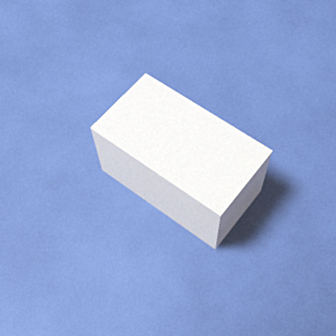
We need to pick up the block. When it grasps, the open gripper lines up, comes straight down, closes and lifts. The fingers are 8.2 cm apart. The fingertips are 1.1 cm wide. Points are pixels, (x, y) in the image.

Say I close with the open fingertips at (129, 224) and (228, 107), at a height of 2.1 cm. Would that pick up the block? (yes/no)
yes
